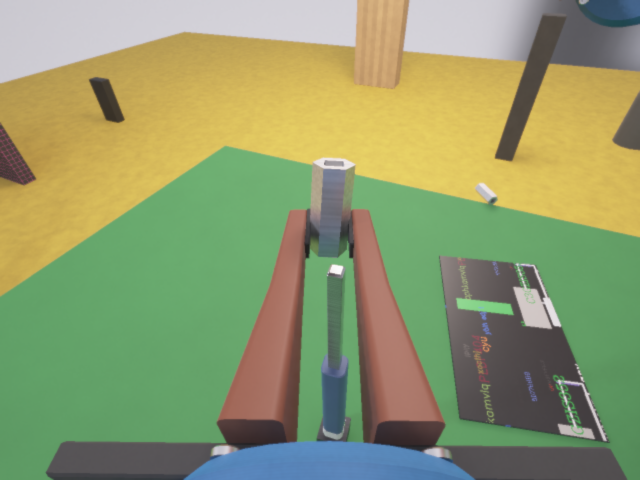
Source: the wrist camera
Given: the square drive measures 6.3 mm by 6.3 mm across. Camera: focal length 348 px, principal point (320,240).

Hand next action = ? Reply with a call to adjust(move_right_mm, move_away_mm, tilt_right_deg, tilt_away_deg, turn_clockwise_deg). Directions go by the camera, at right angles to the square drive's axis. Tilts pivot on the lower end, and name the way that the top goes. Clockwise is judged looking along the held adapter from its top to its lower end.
adjust(3.4, -1.7, -4, -13, 16)
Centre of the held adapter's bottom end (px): (327,249)
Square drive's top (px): (336,269)
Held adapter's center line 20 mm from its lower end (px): (331,200)
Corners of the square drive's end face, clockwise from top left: (331,263), (344,266), (341,275), (328,272)
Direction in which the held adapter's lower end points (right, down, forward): [-0.06, 0.88, 0.48]
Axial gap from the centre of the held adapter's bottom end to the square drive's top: 9.2 mm
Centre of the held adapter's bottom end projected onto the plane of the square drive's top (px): (327,266)
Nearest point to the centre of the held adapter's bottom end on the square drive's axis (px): (336,252)
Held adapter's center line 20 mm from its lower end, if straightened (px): (327,206)
